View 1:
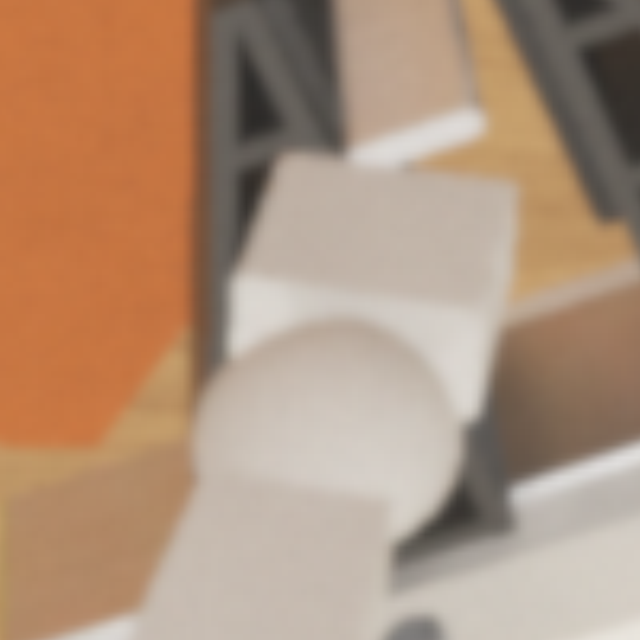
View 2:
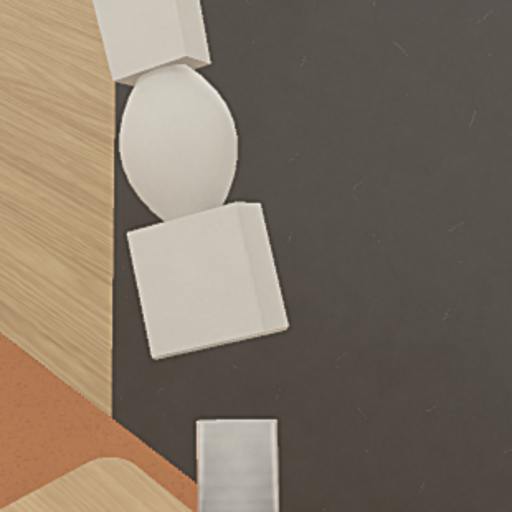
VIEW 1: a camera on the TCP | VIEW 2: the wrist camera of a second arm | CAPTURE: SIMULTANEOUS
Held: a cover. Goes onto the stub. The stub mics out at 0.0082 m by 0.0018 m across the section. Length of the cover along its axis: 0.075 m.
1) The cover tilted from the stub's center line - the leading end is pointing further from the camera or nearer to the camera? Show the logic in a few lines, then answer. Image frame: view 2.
If it were straight, the cover would be seen about 82° from end-on
It's seen about 90° from end-on
Its tail end leans 90 - 82 = 8° further from the camera, so its leading end points nearer to the camera
Final answer: nearer

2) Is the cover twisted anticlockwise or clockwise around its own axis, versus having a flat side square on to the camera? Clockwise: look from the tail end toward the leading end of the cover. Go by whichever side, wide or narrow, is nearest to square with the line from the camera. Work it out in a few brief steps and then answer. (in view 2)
Across its leading end, its midline runs from [166, 357] to [278, 331]
Square to the camera, that would run from [158, 358] to [283, 330]
So it's rolled about 25° clockwise
Final answer: clockwise

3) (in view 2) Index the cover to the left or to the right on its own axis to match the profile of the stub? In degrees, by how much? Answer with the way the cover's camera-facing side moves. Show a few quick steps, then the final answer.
Across its leading end, its midline runs from [166, 357] to [278, 331]
Matched to the stub, that would run from [158, 358] to [283, 330]
So it's rolled about 24° to the left
Final answer: right, 24 degrees

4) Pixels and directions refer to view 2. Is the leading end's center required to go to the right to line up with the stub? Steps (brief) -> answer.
Leading end at [221, 344], stub at [236, 421]
Gap along the axis ≈ 7.6 mm
Pushed straight on, it lands at [222, 420]
Its miss has a component of 14.4 px to the left
Scale that way ≈ 9.83 px/mm
Offset = 14.4 / 9.83 = 1.5 mm
Final answer: yes

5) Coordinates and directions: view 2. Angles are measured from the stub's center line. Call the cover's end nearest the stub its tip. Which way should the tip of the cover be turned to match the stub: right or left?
Left
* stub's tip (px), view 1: [415, 142]
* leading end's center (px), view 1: [396, 216]
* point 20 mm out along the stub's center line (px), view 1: [446, 352]
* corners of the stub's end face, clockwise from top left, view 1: [344, 153], [475, 106], [487, 131], [356, 178]
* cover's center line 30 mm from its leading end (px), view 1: [294, 540]
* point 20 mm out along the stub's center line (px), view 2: [233, 223]
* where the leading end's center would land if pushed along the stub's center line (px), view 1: [387, 141]

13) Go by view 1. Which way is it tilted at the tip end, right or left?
right
